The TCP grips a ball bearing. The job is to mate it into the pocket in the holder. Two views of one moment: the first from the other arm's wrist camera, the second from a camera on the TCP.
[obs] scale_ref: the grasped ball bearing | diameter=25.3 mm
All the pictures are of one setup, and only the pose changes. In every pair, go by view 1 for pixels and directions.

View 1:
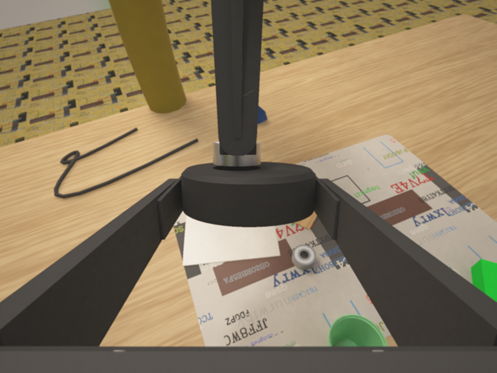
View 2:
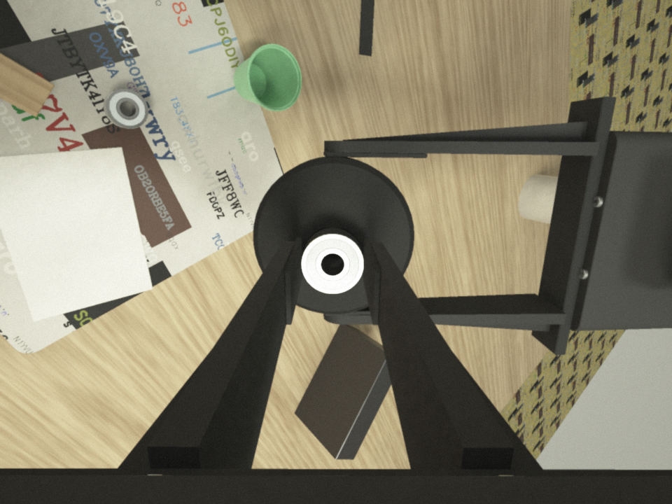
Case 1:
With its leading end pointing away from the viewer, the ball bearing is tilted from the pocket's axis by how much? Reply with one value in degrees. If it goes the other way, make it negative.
0.0
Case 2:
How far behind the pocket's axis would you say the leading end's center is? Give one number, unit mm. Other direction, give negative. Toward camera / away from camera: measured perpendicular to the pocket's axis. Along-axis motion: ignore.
0.0
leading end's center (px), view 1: [236, 163]
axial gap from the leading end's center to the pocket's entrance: 2.3 mm

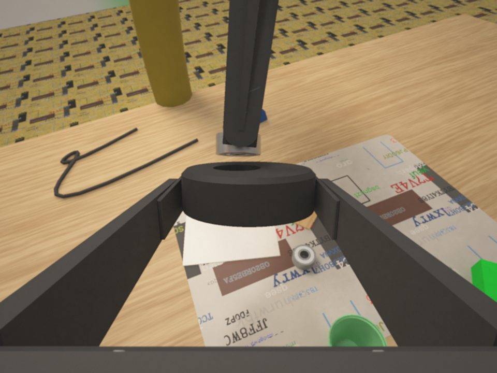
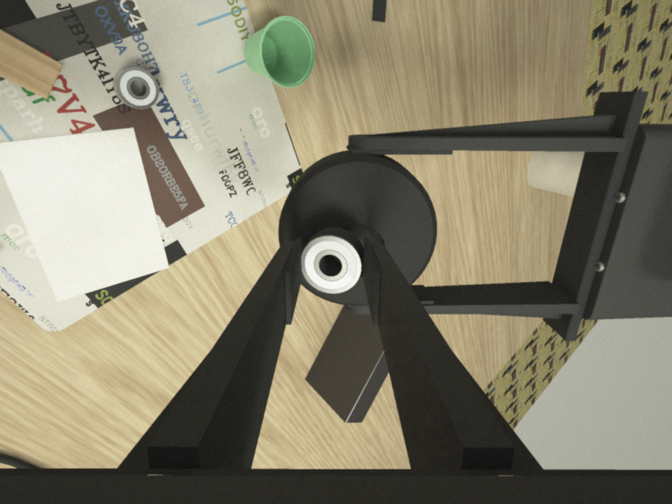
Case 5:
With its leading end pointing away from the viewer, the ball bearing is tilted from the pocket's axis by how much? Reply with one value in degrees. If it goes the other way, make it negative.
-10.5
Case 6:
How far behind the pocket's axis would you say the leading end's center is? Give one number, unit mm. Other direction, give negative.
9.4
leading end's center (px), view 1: [238, 154]
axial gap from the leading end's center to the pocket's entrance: 6.1 mm

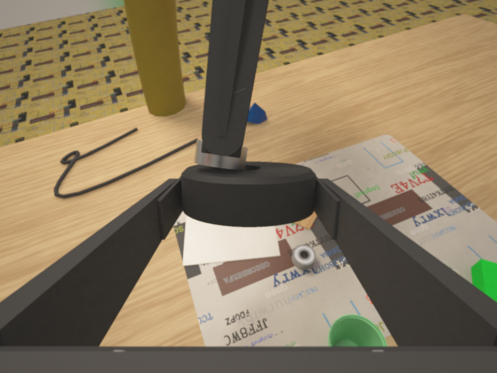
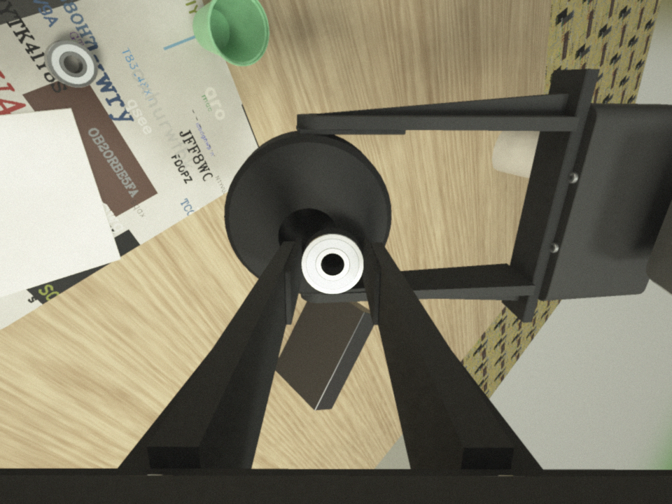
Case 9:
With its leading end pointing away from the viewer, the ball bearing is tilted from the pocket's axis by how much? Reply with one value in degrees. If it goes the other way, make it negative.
-3.5
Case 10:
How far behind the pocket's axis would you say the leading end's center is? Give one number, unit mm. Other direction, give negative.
-9.6
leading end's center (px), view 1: [219, 165]
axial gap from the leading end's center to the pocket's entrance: 2.1 mm

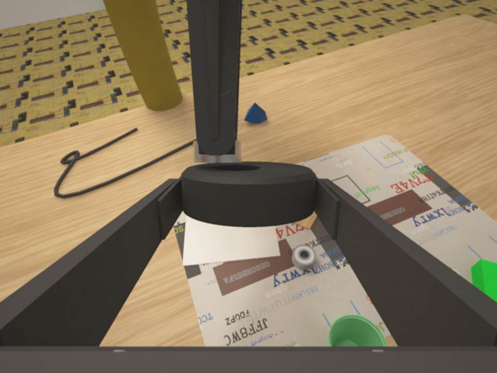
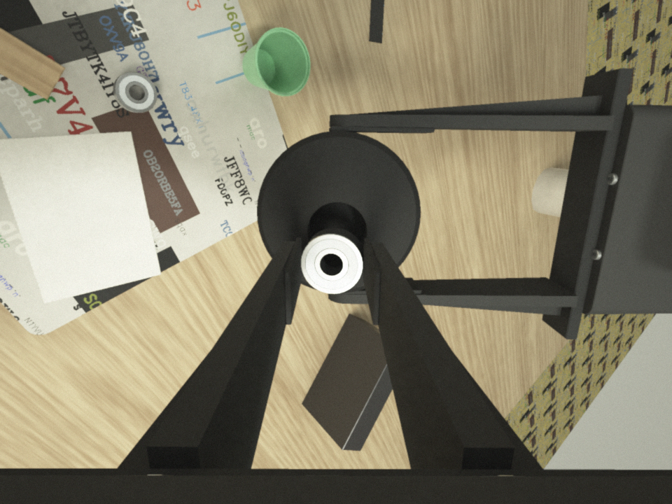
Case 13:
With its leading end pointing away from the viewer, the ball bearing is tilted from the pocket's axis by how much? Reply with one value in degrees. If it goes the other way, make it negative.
-5.2
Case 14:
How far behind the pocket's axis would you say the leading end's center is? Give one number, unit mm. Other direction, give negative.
1.6
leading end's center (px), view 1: [217, 162]
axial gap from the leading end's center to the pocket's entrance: 2.7 mm

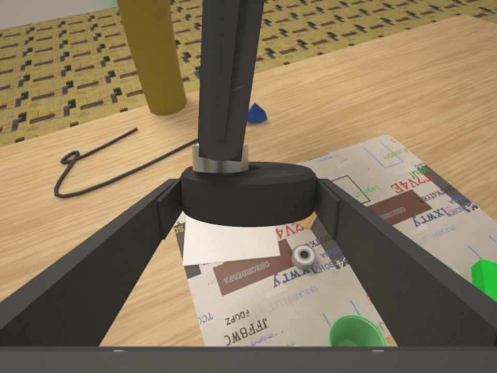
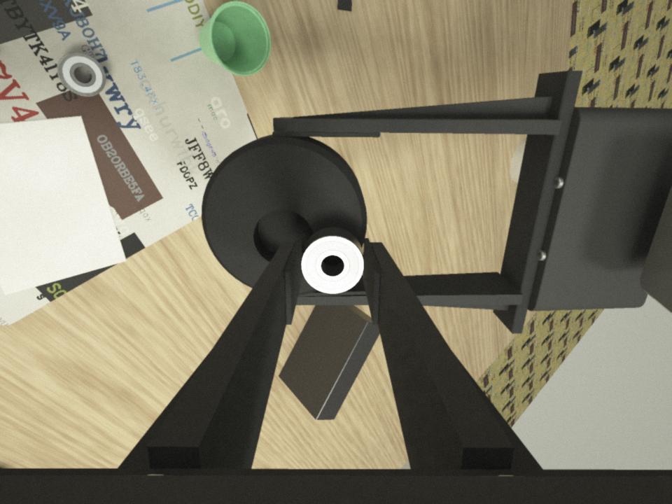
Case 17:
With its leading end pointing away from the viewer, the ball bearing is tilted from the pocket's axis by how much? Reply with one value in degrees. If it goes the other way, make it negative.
0.0
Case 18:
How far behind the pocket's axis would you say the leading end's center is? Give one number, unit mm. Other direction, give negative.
-20.5
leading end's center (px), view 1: [220, 168]
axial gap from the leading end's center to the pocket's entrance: 2.1 mm

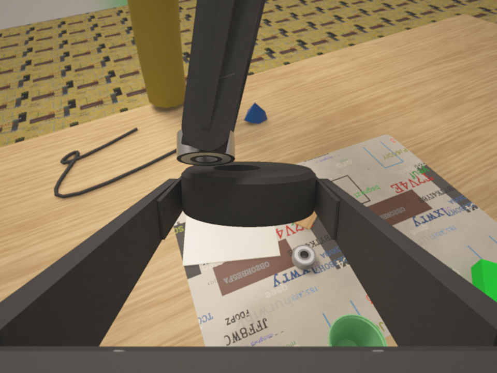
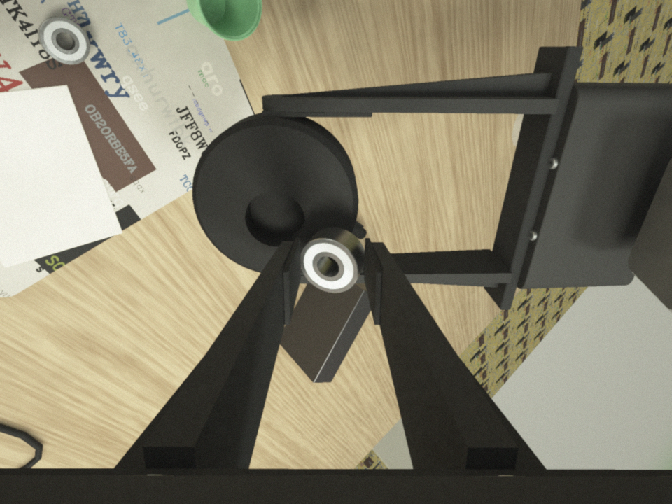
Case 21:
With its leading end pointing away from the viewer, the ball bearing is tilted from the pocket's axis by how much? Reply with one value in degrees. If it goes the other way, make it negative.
-20.1
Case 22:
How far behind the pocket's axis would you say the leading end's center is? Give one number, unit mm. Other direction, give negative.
-25.4
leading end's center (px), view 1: [206, 159]
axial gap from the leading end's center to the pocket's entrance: 7.0 mm
